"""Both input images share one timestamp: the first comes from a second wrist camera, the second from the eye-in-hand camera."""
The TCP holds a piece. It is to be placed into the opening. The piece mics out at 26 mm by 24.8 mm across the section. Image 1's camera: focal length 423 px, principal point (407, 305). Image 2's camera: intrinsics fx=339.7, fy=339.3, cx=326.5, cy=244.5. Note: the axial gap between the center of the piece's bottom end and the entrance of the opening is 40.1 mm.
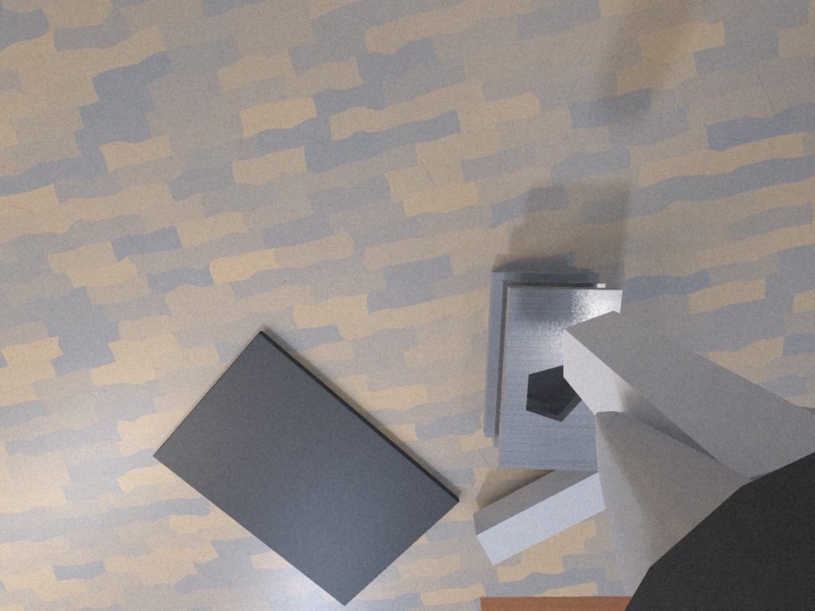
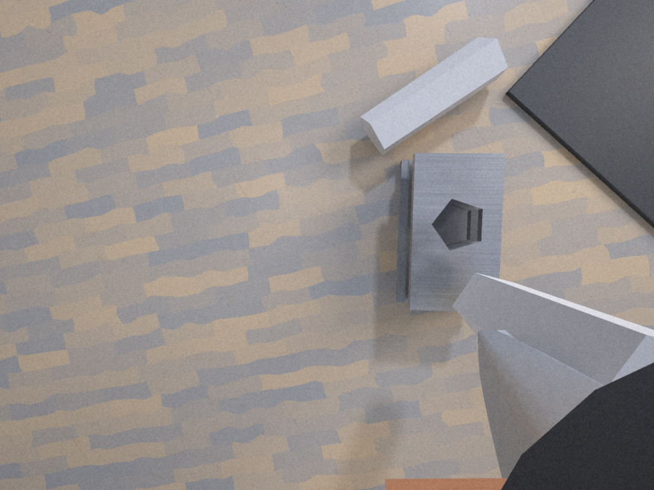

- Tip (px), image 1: (599, 351)
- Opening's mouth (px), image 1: (553, 393)
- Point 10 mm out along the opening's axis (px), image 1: (561, 403)
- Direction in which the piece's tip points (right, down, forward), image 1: [0.06, -0.21, 0.98]
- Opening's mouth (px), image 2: (459, 224)
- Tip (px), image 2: (487, 304)
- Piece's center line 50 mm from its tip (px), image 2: (567, 349)
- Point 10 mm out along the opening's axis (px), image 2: (465, 224)
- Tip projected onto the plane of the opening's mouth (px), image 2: (456, 286)
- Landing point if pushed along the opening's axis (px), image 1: (560, 320)
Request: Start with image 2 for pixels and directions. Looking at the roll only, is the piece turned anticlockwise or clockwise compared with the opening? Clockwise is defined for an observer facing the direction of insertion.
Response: Anticlockwise
